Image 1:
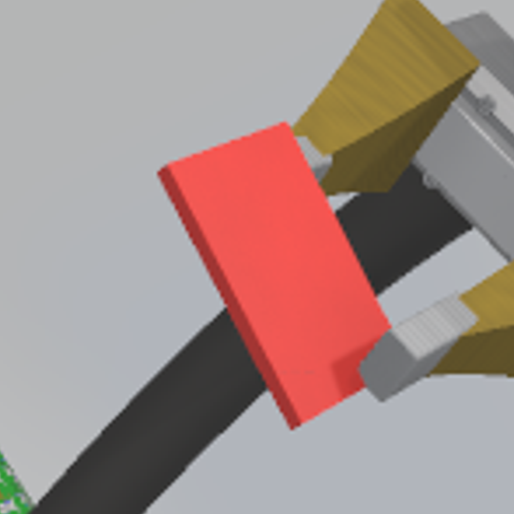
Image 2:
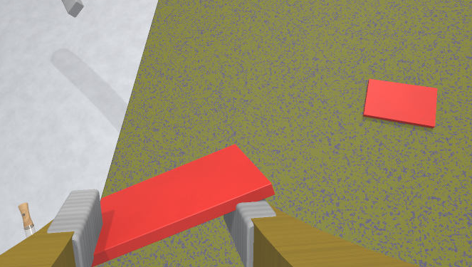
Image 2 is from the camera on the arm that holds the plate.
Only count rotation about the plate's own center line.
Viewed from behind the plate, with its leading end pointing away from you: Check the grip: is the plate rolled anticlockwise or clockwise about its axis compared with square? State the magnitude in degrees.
19° anticlockwise
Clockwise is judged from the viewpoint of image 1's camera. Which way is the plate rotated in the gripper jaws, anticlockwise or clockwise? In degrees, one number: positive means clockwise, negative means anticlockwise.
19
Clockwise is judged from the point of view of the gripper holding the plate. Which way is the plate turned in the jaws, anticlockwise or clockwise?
Anticlockwise
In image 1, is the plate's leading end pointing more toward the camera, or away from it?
Toward
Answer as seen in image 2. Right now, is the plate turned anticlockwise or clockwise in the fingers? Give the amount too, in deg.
19° anticlockwise
